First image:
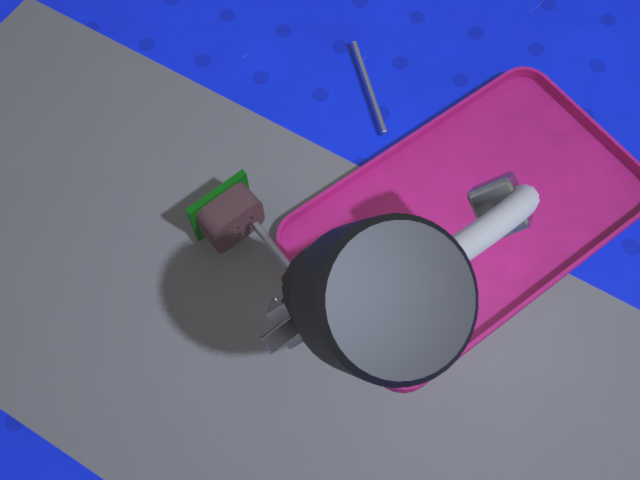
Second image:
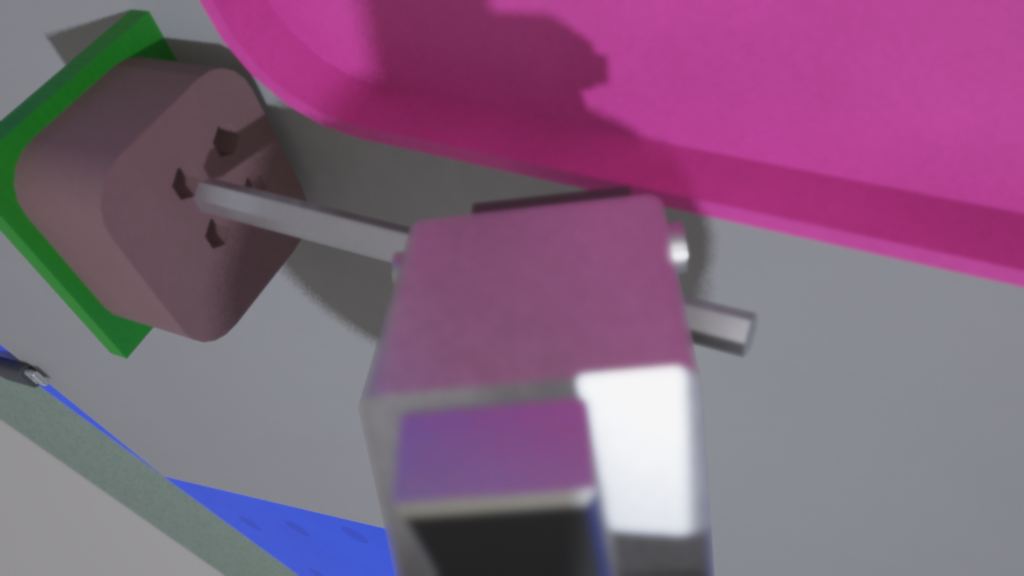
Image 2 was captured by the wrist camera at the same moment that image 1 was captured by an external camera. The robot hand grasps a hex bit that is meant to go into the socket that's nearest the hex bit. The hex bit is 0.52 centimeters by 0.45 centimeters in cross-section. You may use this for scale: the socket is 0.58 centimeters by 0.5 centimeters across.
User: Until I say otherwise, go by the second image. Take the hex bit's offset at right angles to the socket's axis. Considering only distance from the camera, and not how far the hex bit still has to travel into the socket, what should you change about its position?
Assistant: Move it farther from the camera

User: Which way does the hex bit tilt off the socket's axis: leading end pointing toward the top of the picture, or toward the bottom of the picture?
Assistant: up

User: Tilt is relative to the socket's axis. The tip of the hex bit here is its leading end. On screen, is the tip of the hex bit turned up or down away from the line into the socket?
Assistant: up

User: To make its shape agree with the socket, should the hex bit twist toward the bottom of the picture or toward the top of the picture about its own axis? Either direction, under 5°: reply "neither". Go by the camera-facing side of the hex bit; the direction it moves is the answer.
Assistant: neither

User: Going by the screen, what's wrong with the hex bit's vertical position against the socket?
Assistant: It's low

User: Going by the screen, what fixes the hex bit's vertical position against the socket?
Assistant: Bring it higher

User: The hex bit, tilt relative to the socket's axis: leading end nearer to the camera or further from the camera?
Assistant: nearer
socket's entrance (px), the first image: (249, 219)
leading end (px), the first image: (254, 224)
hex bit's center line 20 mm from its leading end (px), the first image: (273, 247)
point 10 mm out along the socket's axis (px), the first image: (259, 230)
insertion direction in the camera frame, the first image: [-0.65, -0.70, 0.31]
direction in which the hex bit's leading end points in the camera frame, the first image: [-0.61, -0.72, 0.32]
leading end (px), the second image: (205, 194)
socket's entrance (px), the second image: (186, 182)
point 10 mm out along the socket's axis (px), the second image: (235, 192)
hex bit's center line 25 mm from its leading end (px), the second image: (341, 229)
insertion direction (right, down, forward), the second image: [-0.88, -0.21, 0.42]
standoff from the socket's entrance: 5.0 mm
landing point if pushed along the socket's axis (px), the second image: (180, 189)
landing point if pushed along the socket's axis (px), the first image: (249, 218)

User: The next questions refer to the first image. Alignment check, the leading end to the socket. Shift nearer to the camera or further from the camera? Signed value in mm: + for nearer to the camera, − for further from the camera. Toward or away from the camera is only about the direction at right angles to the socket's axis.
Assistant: -1.5

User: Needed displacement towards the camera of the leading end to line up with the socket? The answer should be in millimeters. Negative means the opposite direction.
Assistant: -1.5
